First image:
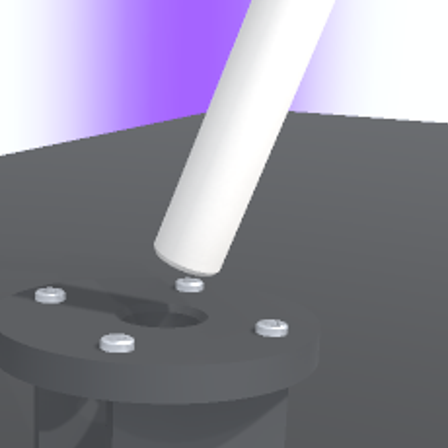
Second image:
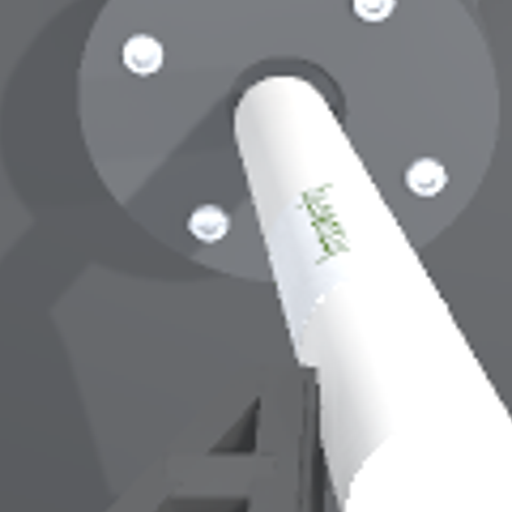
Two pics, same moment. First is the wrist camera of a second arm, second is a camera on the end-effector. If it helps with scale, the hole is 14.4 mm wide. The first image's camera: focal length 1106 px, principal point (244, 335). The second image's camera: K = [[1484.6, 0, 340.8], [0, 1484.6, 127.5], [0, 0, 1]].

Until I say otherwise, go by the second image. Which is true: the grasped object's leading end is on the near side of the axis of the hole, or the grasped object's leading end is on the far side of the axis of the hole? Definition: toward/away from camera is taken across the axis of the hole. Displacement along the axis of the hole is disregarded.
near side
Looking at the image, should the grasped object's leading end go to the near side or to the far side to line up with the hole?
far side
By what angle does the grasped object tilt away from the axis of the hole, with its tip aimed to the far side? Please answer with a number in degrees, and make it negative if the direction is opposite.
+19
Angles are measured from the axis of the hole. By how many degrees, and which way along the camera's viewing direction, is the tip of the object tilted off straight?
19° away from the camera
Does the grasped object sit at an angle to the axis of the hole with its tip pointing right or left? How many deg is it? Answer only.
7° left
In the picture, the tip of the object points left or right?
left
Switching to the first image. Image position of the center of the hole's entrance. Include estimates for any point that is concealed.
(161, 315)
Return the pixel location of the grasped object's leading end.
(185, 261)
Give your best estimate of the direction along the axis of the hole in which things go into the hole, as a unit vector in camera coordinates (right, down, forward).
[-0.05, 0.96, 0.28]
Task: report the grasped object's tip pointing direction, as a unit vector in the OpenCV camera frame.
[-0.38, 0.86, 0.35]
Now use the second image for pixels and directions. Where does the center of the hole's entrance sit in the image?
(286, 109)
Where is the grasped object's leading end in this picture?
(281, 121)
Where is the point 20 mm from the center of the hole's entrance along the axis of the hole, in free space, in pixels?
(275, 187)
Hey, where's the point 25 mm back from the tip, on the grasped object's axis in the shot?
(301, 168)
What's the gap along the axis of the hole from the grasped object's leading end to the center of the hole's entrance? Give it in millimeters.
10.0 mm
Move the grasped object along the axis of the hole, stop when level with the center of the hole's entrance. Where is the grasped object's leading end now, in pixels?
(286, 85)
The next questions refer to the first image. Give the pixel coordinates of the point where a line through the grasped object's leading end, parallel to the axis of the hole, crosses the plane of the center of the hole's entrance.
(183, 315)
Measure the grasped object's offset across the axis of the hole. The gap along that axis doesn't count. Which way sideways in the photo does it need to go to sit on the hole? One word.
left
